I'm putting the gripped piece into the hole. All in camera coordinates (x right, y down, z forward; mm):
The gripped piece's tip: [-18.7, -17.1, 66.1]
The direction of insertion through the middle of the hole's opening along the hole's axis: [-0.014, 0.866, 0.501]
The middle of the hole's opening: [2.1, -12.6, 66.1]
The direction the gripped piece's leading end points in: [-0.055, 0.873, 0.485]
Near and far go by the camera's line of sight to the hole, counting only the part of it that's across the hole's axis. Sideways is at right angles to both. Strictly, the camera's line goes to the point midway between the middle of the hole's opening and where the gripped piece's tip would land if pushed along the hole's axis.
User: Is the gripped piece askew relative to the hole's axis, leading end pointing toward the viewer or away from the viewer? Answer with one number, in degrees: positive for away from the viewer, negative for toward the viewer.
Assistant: -1
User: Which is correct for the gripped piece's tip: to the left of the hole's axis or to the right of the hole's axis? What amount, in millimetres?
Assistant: 20 mm left
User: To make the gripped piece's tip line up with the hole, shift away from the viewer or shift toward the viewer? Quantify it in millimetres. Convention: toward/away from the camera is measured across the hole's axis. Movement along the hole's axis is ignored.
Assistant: 5 mm toward
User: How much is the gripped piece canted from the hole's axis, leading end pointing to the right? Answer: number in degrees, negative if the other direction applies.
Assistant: -2
